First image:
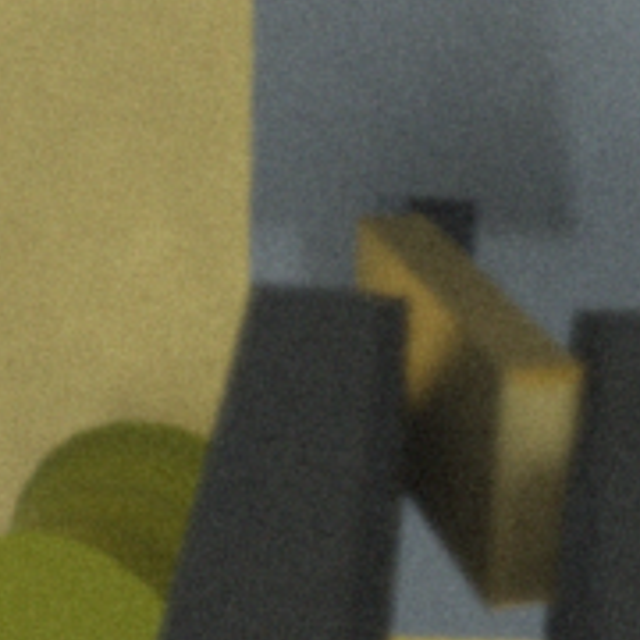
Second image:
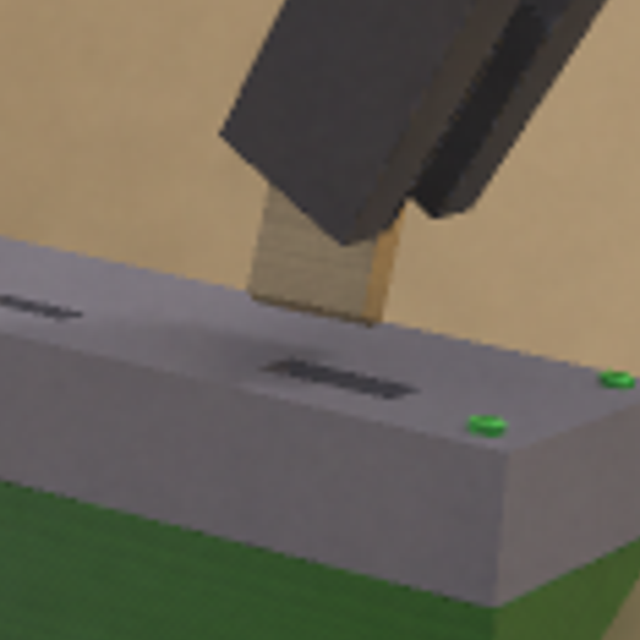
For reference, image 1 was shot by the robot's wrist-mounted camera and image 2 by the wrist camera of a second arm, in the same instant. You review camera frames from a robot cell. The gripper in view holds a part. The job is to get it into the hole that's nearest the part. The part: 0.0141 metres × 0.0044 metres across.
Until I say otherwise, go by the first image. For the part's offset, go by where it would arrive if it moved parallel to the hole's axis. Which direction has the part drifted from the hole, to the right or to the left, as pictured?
It has drifted to the left.
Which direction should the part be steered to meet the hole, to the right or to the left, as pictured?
It should be steered to the right.
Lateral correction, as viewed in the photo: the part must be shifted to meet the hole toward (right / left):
Right
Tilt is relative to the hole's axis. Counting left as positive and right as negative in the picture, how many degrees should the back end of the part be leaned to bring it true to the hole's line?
18°
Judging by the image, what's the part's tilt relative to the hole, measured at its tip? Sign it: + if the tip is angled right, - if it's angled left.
-18°
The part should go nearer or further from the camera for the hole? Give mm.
Further, 2.2 mm.
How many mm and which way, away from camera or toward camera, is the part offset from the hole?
2.2 mm toward the camera.
